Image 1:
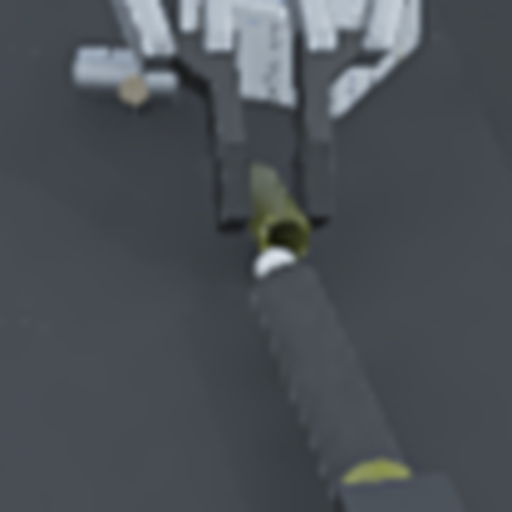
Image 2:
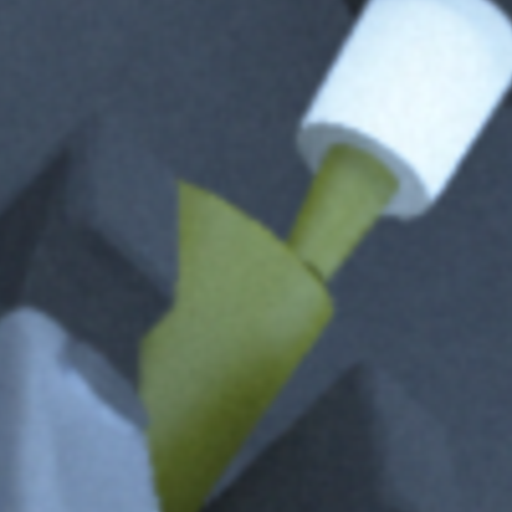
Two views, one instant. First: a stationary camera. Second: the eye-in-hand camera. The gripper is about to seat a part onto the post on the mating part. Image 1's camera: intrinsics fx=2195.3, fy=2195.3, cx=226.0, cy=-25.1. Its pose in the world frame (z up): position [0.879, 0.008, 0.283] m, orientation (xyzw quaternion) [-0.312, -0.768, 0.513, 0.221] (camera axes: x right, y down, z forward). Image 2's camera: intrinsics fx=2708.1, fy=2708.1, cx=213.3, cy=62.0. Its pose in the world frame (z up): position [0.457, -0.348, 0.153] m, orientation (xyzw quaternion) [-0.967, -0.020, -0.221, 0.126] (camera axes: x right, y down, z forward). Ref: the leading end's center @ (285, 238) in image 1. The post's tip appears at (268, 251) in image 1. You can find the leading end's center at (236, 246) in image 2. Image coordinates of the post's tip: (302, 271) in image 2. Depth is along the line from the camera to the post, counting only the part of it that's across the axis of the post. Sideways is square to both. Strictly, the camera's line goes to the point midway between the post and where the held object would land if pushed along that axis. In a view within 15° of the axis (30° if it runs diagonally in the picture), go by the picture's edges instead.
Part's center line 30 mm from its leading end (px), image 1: (262, 199)
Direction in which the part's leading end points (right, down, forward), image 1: [0.18, 0.23, -0.96]
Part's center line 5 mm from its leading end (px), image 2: (187, 316)
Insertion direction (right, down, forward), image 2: [0.49, -0.75, 0.44]
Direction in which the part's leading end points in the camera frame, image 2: [0.56, -0.77, 0.31]
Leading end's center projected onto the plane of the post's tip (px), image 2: (255, 215)
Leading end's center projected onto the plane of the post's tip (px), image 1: (287, 243)
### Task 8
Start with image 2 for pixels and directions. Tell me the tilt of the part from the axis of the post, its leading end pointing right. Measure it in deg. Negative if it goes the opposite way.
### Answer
3
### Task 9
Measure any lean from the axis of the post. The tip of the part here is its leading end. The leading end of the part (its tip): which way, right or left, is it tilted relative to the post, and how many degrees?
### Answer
Right, 3°
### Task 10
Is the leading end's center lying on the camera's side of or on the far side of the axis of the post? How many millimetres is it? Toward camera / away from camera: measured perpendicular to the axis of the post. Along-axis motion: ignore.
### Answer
Camera's side, 3 mm
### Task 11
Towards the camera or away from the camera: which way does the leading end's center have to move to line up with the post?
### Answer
Away
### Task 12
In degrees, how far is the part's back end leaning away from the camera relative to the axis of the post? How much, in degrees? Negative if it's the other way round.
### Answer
8
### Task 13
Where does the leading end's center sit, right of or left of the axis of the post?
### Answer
Left
